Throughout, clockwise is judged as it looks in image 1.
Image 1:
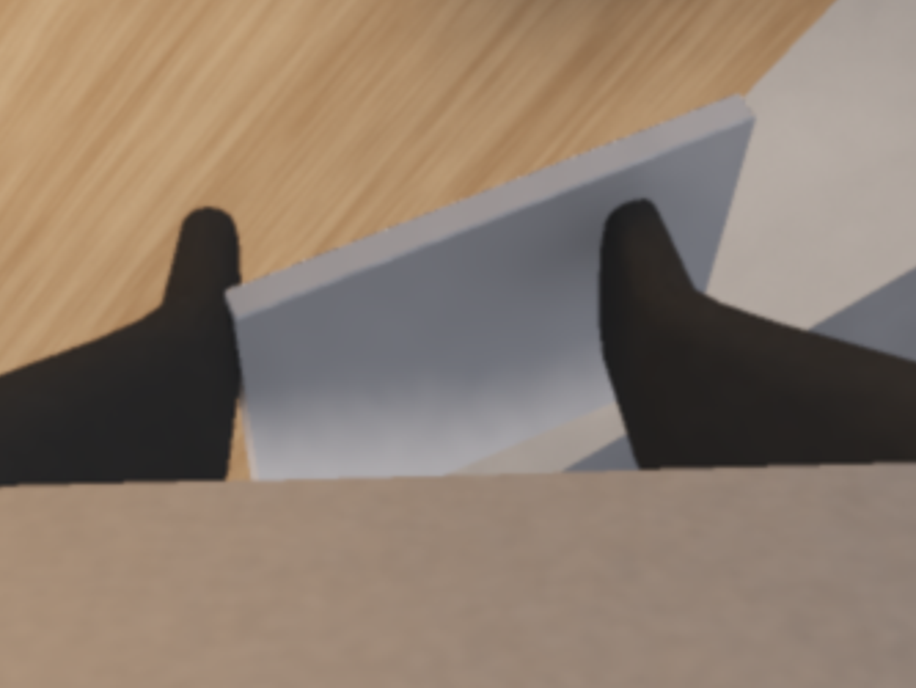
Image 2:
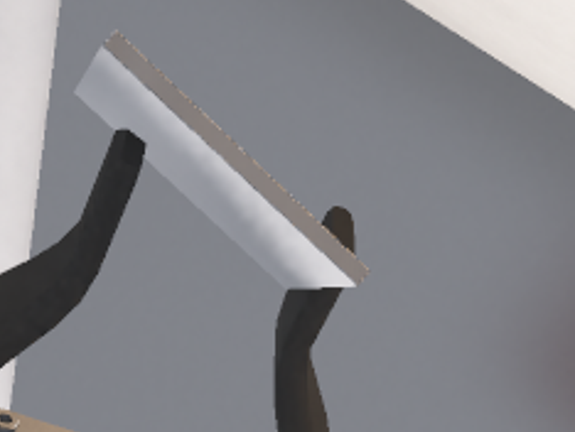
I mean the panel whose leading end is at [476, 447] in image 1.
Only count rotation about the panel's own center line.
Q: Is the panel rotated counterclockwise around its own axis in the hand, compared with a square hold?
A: yes
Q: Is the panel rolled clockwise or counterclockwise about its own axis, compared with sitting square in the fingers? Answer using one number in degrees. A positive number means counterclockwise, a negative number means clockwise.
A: 23
